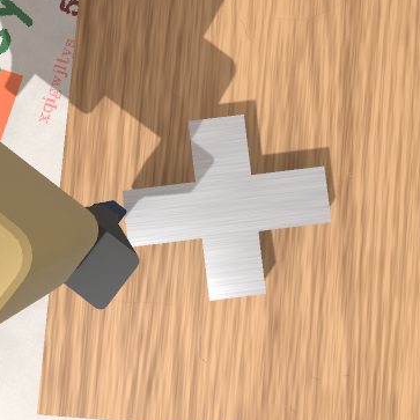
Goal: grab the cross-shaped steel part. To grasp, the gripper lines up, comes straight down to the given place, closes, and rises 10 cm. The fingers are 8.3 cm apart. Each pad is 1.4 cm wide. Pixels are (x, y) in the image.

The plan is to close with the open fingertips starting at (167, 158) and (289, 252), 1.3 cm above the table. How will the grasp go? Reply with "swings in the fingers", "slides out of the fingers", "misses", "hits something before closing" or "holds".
holds
